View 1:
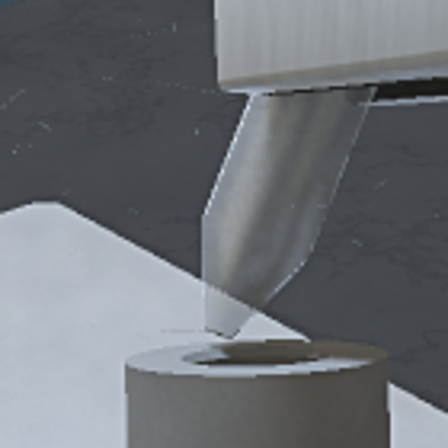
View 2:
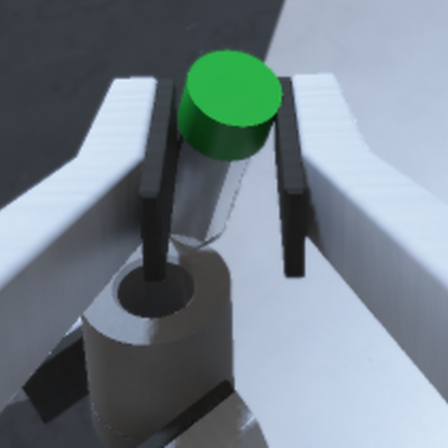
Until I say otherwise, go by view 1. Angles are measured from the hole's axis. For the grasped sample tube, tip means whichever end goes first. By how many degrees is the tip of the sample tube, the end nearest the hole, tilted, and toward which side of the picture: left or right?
23.0° to the left
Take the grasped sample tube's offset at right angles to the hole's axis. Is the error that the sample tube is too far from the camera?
Yes
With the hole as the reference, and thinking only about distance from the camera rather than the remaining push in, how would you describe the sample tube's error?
Further from the camera than the target
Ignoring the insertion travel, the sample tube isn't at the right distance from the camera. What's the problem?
It's too far from the camera.
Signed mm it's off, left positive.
3.5 mm
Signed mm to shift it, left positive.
-3.5 mm
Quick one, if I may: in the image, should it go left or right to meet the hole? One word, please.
right
